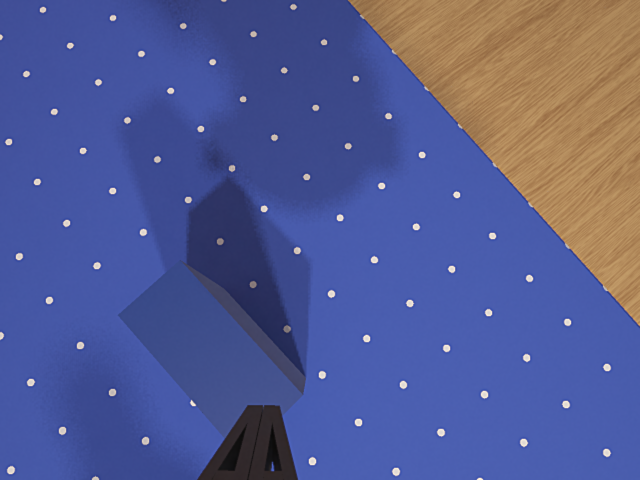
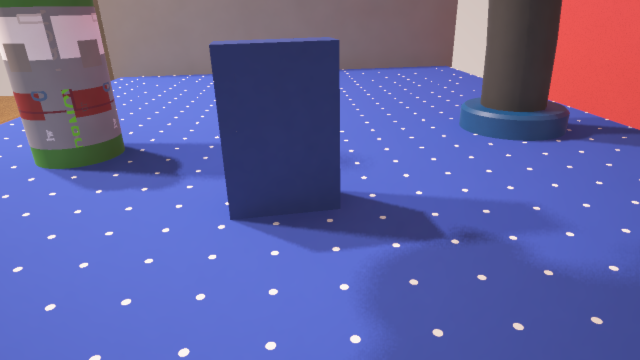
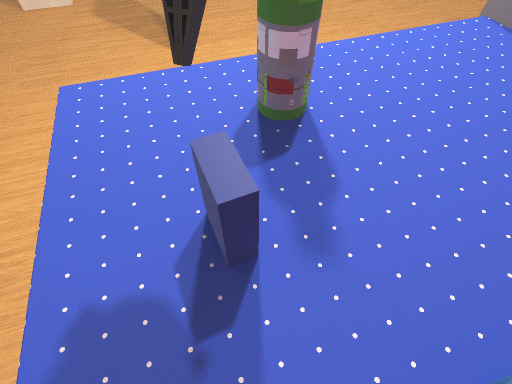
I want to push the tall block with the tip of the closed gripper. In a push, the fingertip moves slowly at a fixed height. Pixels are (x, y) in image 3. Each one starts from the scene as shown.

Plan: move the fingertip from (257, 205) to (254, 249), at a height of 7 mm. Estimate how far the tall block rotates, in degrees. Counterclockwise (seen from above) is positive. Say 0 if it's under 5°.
-9

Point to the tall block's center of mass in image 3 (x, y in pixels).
(227, 203)

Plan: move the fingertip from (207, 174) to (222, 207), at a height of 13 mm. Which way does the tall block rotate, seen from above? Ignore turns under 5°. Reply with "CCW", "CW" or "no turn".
no turn

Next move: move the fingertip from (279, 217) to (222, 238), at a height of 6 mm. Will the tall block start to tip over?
No

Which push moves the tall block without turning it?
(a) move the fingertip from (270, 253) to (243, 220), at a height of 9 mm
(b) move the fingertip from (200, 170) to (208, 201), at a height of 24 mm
(a)
